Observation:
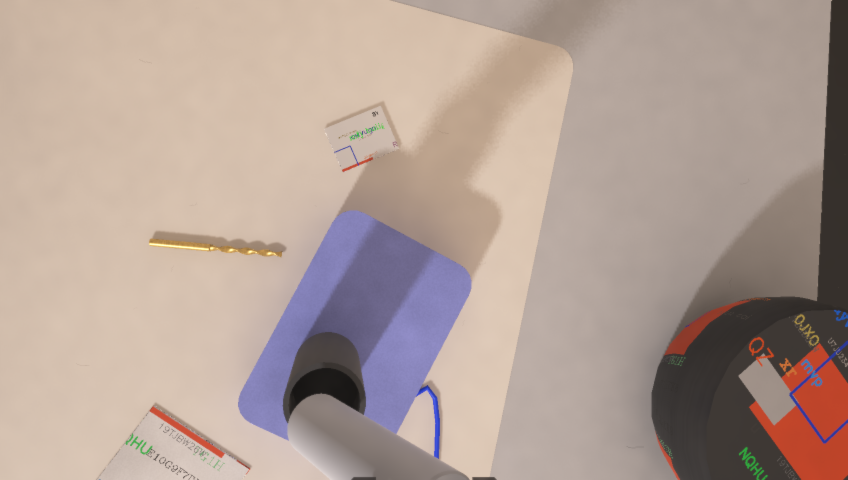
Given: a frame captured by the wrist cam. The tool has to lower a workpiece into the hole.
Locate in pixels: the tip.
[316, 424]
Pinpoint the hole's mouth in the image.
[324, 403]
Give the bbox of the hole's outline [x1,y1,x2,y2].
[288, 368, 360, 437]
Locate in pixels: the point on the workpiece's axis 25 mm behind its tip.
[349, 447]
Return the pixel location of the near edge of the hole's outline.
[327, 367]
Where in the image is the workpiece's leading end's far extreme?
[314, 454]
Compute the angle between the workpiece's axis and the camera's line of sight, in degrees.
31
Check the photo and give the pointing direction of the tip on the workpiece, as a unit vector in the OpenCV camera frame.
[-0.58, -0.04, 0.81]
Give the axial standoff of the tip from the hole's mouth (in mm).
9
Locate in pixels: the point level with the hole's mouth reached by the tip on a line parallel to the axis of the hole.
[317, 416]
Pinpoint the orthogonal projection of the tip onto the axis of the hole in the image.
[324, 410]
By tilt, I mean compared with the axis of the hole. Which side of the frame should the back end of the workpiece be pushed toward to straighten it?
Left
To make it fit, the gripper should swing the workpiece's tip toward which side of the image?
Right
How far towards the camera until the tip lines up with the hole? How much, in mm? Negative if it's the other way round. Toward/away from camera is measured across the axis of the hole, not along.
5
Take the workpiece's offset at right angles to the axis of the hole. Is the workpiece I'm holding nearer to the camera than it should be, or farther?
It's farther than it should be.
